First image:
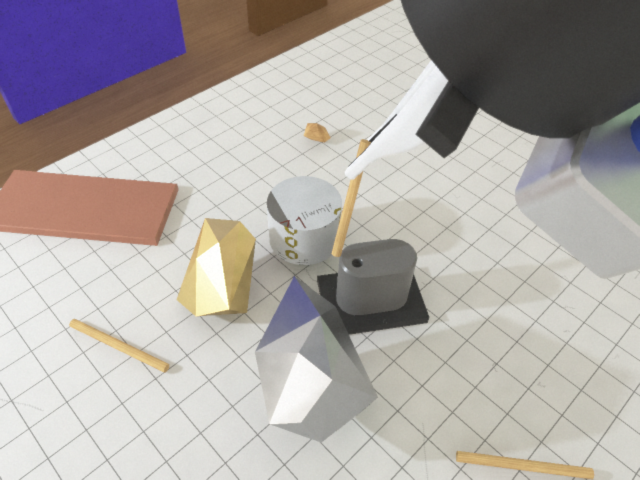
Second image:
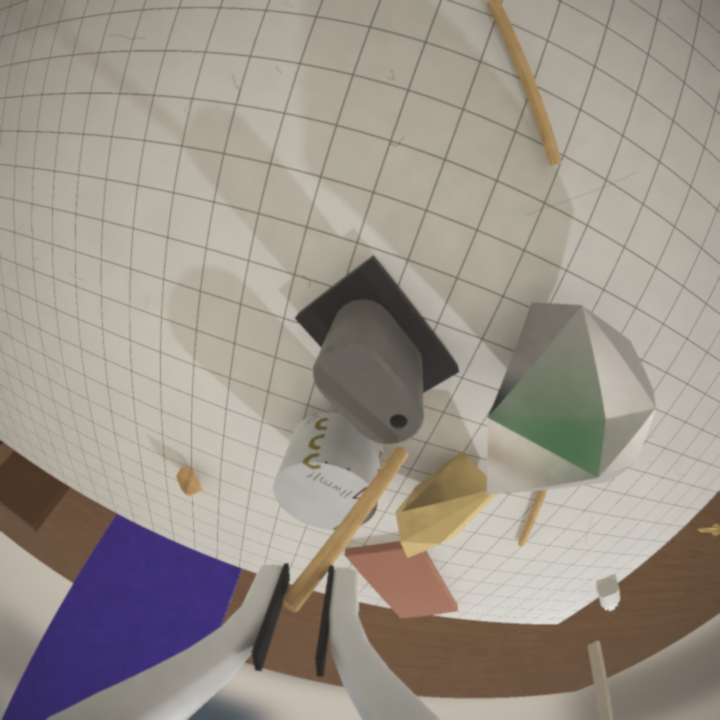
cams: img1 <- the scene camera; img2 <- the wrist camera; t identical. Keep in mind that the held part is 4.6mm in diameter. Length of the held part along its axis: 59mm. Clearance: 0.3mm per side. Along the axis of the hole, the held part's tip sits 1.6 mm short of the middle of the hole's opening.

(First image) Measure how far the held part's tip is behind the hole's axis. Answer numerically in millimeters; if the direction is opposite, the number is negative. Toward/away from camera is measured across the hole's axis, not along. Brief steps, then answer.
The first image: tip at [336, 254], hole at [357, 262]
The second image: tip at [401, 452], hole at [398, 422]
Let g be the gap along the axis, d the offset away from the first image's camera, and s the offset to the right in the first image
s ≈ -10.5 mm
In the first image it looks 2.8 mm out along the axis: 0.62 g + 0.78 d + 0.03 s = 2.8
In the second image it looks 1.5 mm across the axis (right is positive): -0.93 d - 0.37 s = 1.5
Solving: g = 1.8 mm, d = 2.6 mm
So: +2.6
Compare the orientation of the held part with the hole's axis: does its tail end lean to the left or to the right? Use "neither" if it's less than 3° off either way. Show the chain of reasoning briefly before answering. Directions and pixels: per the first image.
Tip at [336, 254]
50 mm back along its center line: [361, 159]
If it were straight, that would be at [341, 178]
The difference has a component of 16.8 px to the right
At about 2.34 px/mm, that's 16.8 / 2.34 = 7.2 mm
Its tail end leans asin(7.2 / 50) = 8° that way, so its tip points to the left
So: right
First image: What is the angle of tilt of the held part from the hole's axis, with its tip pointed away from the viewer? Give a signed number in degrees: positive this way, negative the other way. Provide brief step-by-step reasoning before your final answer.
If it were straight, the held part would be seen about 39° from end-on
It's seen about 60° from end-on
Its tail end leans 60 - 39 = 21° away from the viewer, so its tip points toward the viewer
So: -21
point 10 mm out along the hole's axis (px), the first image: [358, 249]
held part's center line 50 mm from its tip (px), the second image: [309, 578]
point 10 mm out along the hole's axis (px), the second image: [396, 444]
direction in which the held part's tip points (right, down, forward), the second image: [0.48, -0.42, 0.76]
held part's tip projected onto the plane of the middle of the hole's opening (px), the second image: [401, 448]
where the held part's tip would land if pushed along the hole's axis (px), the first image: [336, 256]
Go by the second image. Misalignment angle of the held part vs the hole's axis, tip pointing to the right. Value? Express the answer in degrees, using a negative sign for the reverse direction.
+22
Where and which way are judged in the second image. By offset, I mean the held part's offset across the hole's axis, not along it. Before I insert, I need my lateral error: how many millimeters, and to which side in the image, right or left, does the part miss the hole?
1.4 mm, right
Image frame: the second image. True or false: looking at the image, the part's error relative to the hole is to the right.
True
